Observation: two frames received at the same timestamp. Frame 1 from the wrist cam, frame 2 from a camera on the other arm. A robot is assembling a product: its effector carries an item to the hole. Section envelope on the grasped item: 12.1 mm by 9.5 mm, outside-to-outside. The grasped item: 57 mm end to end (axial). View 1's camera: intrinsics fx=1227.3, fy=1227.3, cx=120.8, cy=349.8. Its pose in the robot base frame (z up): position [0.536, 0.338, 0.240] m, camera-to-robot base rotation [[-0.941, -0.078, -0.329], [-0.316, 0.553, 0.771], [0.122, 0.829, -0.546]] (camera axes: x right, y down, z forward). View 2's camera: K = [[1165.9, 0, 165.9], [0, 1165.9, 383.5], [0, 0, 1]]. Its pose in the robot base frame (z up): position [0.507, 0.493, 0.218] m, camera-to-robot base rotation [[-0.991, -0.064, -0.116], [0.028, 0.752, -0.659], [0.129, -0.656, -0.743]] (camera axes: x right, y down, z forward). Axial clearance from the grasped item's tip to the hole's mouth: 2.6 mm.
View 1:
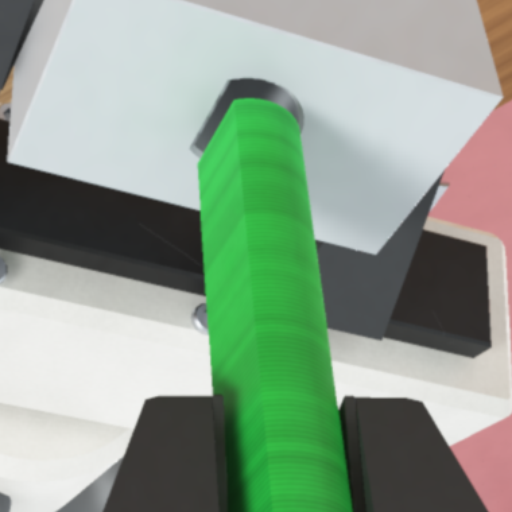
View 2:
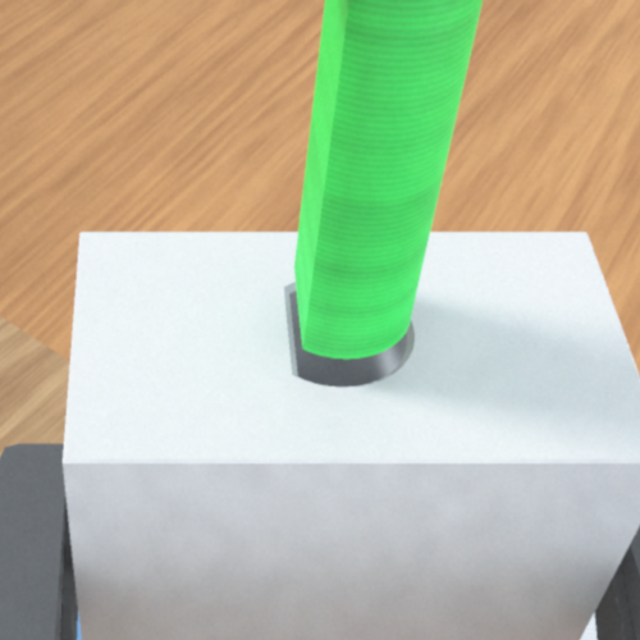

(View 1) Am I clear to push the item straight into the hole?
Yes. It's lined up and straight, so guide it straight in.
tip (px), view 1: [244, 140]
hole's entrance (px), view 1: [242, 125]
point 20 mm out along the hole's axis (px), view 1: [254, 264]
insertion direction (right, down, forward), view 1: [0.00, -0.80, 0.59]
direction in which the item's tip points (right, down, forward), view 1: [-0.01, -0.80, 0.59]
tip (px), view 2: [338, 306]
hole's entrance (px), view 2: [335, 329]
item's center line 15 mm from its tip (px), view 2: [362, 162]
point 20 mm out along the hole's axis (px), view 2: [365, 137]
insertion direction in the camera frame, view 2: [0.00, 0.67, 0.74]
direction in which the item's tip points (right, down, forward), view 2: [-0.01, 0.67, 0.74]
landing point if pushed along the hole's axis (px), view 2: [335, 328]
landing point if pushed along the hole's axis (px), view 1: [242, 124]
